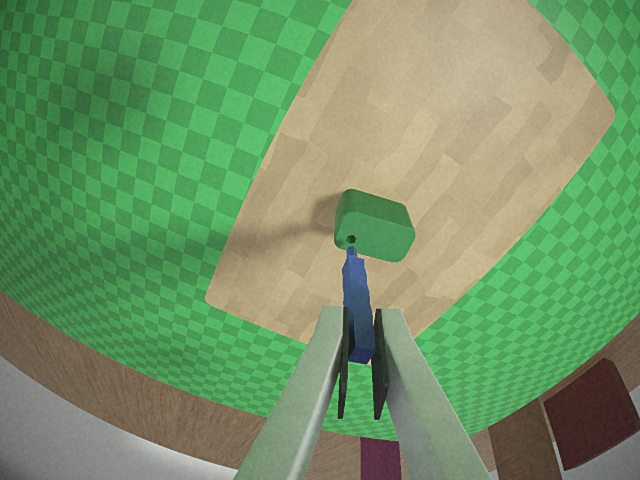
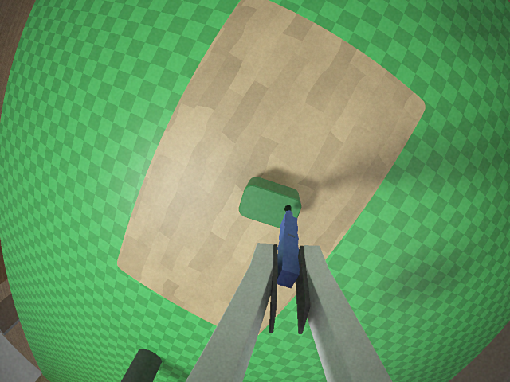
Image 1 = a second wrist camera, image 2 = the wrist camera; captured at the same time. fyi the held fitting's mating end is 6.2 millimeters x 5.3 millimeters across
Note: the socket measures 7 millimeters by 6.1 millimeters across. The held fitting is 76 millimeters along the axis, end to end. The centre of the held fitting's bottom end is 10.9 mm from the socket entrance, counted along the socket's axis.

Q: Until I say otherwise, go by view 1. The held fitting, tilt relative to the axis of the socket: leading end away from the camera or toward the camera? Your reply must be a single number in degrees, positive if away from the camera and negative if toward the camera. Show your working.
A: If it were straight, the held fitting would be seen about 37° from end-on
It's seen about 33° from end-on
Its tail end leans 37 - 33 = 4° toward the camera, so its leading end points away from the camera
Answer: 4

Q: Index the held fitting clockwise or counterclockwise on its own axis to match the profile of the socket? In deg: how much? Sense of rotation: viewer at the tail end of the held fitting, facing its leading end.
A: Unclear from this view: somewhere between 2° clockwise and 26° counterclockwise. A closer look or another angle would help.

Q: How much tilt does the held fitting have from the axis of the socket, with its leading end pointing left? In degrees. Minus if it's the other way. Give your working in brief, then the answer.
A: Leading end at (351, 250)
50 mm back along its center line: (357, 310)
If it were straight, that would be at (353, 315)
The difference has a component of 4.1 px right
At about 2.21 px/mm, that's 4.1 / 2.21 = 1.9 mm
Its tail end leans asin(1.9 / 50) = 2° that way, so its leading end points left
Answer: 2
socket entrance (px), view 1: (351, 239)
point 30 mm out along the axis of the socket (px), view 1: (352, 271)
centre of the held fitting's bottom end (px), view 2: (288, 213)
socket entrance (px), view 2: (288, 208)
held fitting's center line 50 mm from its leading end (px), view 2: (287, 250)
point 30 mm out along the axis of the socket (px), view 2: (289, 223)
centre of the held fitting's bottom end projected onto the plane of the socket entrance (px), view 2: (288, 208)
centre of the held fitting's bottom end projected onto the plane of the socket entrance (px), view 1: (350, 239)
